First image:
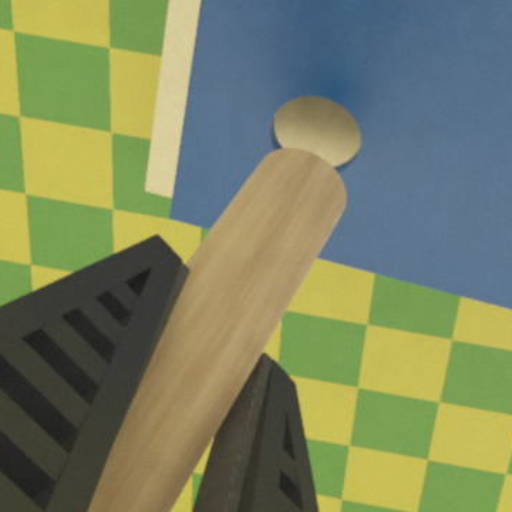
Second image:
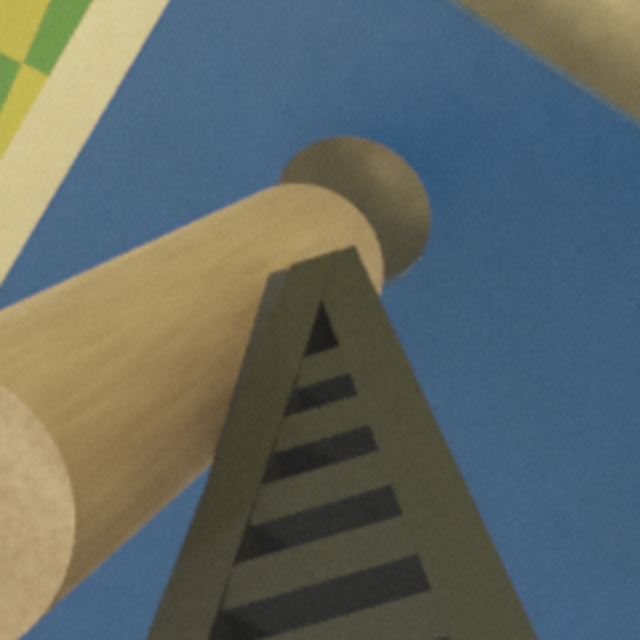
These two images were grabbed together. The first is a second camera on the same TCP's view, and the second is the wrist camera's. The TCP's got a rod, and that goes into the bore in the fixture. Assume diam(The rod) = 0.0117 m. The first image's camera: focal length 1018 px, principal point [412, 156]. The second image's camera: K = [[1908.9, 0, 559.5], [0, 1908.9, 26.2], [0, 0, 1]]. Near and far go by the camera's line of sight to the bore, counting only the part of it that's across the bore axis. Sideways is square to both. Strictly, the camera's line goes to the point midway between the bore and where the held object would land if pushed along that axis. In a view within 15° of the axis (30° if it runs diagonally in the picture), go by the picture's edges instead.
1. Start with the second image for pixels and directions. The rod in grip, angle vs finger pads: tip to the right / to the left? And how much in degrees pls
0 degrees

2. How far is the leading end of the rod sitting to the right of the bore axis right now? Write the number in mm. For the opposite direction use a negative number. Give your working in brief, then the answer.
Tip at [298, 269], bore at [349, 215]
Gap along the axis ≈ 11.6 mm
Pushed straight in, it lands at [338, 218]
Its miss has a component of 11.4 px to the left
Scale that way ≈ 13.34 px/mm
Offset = 11.4 / 13.34 = 0.9 mm
=> -0.9

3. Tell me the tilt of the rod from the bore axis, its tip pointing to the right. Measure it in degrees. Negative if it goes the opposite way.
-1

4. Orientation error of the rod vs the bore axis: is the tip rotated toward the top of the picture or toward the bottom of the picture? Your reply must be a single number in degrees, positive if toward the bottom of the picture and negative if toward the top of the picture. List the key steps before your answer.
Tip at [298, 269]
30 mm back along its center line: [155, 363]
If it were straight, that would be at [151, 458]
The difference has a component of 91.9 px toward the top of the picture
At about 17.97 px/mm, that's 91.9 / 17.97 = 5.1 mm
Its rear end leans asin(5.1 / 30) = 10° that way, so its tip points toward the bottom of the picture
=> 10
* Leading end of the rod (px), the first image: [301, 188]
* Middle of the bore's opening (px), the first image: [315, 137]
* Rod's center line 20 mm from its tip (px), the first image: [233, 292]
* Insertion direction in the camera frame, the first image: [0.11, -0.50, 0.86]
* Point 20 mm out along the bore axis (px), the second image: [277, 311]
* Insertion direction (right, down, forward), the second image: [0.12, -0.21, 0.97]
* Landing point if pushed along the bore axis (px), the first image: [318, 142]

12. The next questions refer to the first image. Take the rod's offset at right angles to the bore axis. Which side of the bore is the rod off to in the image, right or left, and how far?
Right, 0.7 mm

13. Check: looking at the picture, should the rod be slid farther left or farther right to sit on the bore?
Farther left
